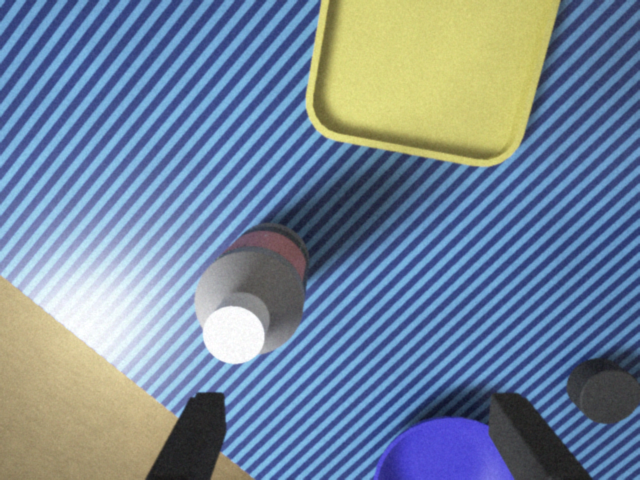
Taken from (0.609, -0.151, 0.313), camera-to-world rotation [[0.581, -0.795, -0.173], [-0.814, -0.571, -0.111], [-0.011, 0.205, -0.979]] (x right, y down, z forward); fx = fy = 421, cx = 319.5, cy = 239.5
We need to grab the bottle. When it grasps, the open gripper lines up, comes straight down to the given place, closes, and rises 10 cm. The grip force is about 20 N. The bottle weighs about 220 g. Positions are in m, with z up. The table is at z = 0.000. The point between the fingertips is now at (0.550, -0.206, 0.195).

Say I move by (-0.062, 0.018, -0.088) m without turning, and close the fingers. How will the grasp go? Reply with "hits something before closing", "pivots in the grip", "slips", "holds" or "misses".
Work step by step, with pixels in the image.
Open fingertips: (173, 379) and (325, 380)
Their height above the table: 0.107 m
Way in: clear.
Between the pads: nothing. They close 0.013 m to the side of it.
Answer: misses

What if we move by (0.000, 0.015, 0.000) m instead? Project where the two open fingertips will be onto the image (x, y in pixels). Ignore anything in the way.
(185, 388) and (451, 388)

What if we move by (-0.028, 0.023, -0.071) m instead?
(188, 340) and (358, 341)

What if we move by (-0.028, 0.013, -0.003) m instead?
(148, 450) and (399, 451)

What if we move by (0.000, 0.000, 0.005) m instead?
(222, 422) and (494, 423)

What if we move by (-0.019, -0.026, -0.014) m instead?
(265, 466) and (493, 467)

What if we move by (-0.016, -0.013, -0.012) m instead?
(241, 444) and (476, 445)

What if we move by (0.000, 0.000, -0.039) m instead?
(248, 354) and (451, 354)
